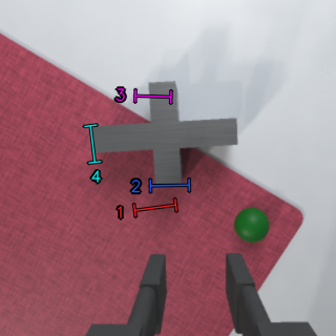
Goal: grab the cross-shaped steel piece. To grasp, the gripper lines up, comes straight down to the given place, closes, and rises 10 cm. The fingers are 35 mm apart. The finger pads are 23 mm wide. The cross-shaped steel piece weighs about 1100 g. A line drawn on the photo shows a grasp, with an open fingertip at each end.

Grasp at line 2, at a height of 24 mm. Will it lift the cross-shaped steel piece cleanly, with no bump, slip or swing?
No
